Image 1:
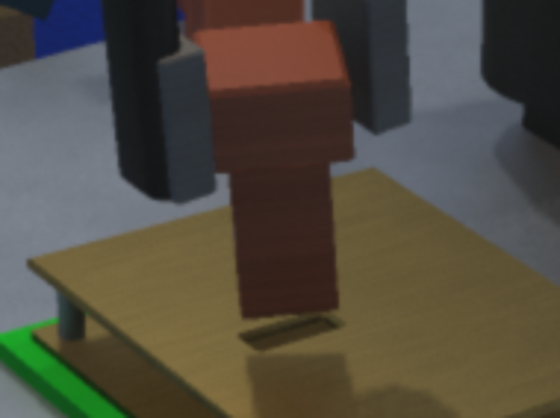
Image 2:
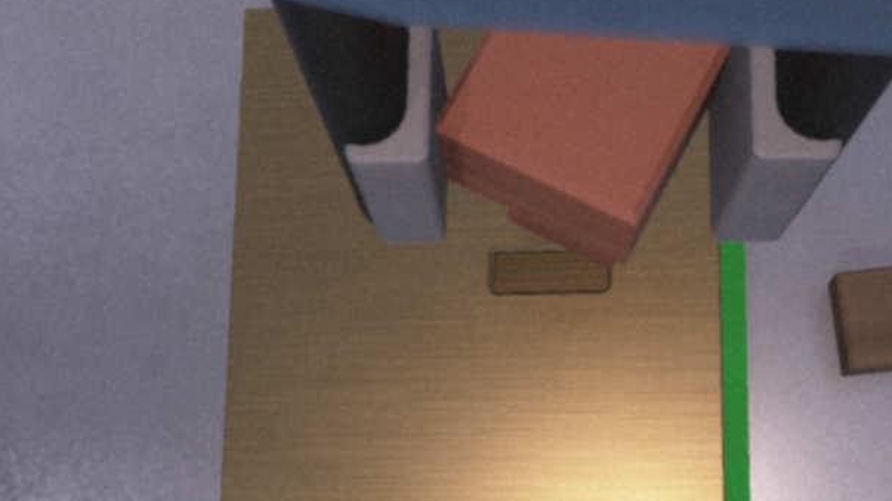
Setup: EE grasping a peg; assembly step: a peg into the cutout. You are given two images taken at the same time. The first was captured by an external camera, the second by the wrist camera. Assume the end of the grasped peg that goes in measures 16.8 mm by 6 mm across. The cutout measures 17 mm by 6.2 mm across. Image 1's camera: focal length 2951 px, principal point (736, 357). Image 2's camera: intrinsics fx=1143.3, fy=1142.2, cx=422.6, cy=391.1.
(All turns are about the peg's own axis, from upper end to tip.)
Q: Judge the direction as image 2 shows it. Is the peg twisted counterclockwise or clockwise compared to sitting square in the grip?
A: clockwise
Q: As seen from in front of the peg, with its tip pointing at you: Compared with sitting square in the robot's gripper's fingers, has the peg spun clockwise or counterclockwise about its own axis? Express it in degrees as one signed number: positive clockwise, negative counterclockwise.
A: -27
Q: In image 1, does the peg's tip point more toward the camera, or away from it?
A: away
